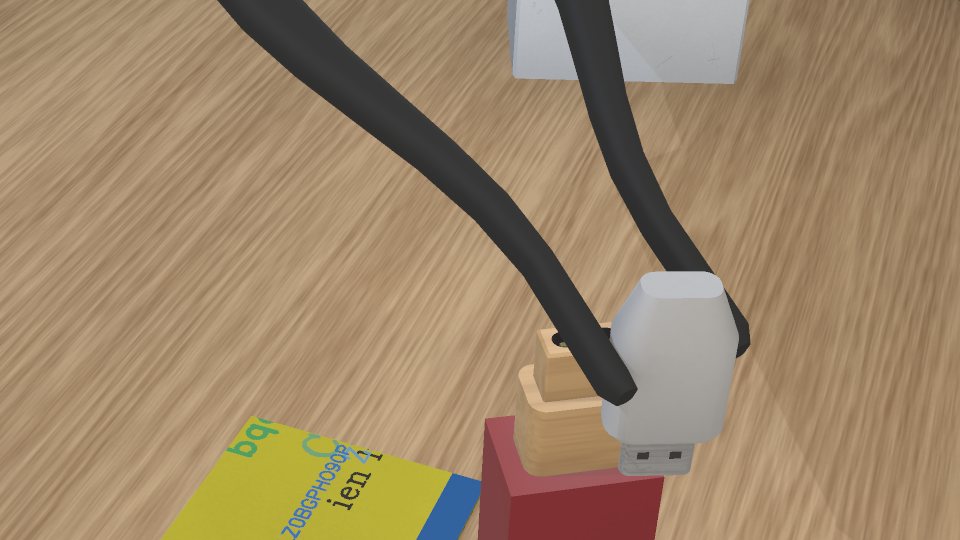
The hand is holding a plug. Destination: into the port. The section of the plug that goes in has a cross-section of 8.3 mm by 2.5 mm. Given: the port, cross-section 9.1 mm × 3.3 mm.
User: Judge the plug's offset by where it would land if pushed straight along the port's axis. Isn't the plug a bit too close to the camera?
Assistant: Yes
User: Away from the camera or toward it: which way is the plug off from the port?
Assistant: toward
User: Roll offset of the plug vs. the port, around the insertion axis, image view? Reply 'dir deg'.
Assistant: cw 8
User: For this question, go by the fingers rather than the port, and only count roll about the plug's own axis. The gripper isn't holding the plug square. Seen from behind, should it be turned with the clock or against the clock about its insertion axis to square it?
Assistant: It should be turned against the clock.
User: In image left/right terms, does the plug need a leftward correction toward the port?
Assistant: Yes
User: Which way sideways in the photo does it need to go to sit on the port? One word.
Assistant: left
